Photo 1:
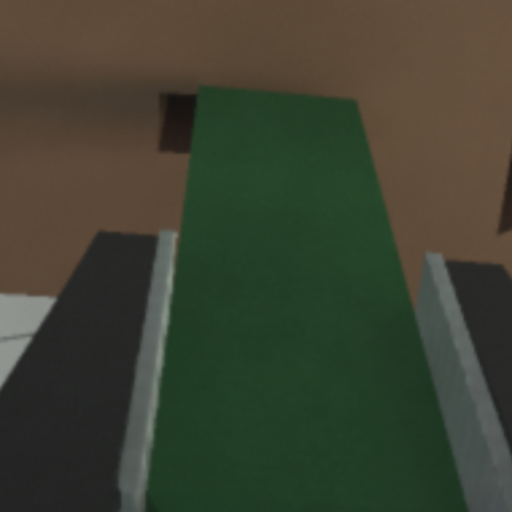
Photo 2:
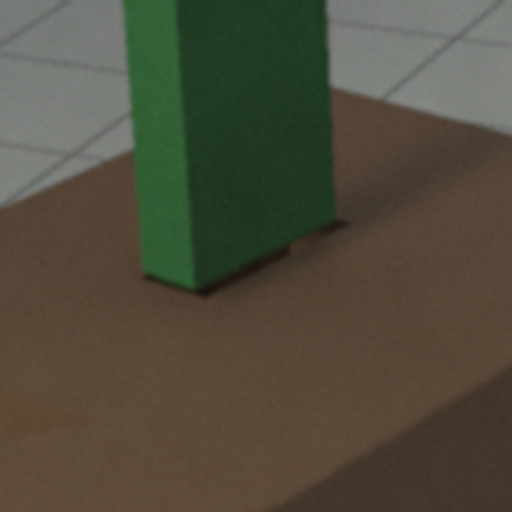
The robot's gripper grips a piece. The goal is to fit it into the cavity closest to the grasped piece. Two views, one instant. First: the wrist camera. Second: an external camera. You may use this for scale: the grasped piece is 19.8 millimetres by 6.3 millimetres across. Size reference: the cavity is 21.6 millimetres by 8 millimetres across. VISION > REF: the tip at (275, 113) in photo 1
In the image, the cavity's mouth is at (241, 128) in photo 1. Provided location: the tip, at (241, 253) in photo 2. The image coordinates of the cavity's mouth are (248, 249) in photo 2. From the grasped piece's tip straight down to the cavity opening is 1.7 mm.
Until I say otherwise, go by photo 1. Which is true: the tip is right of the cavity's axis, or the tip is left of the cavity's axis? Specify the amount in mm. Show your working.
Tip at (275, 113), cavity at (241, 128)
Gap along the axis ≈ 1.7 mm
Pushed straight in, it lands at (275, 109)
Its miss has a component of 33.6 px right
Scale that way ≈ 7.76 px/mm
Offset = 33.6 / 7.76 = 4.3 mm
=> right, 4.3 mm
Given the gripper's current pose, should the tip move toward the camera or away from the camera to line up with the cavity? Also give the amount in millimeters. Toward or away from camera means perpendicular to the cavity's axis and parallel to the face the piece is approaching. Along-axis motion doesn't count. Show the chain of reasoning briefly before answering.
Photo 1: tip at (275, 113), cavity at (241, 128)
Photo 2: tip at (241, 253), cavity at (248, 249)
Let g be the gap along the axis, d the offset away from photo 1's camera, and s the offset to the right in photo 1
s ≈ 4.3 mm
In photo 1 it looks -1.9 mm out along the axis: 0.32 g + 0.95 d - 0.04 s = -1.9
In photo 2 it looks -0.3 mm out along the axis: 0.92 g + 0.23 d - 0.32 s = -0.3
Solving: g = 1.8 mm, d = -2.4 mm
=> away, 2.4 mm
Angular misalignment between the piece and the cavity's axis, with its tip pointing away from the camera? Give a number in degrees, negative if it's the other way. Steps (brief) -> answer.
If it were straight, the piece would be seen about 18° from end-on
It's seen about 18° from end-on
Its rear end leans 18 - 18 = 0°
=> 0
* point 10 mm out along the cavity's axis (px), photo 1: (241, 154)
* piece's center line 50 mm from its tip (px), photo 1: (286, 287)
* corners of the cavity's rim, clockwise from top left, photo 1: (159, 92), (327, 103), (321, 162), (157, 151)
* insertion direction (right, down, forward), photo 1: [-0.01, -0.44, 0.90]
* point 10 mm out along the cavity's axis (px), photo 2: (242, 149)
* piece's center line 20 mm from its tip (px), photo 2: (229, 45)
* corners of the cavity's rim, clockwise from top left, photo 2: (140, 277), (288, 204), (352, 223), (205, 298)
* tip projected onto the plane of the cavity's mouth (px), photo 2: (242, 271)
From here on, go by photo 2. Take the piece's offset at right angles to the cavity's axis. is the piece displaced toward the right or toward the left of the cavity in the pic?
toward the left
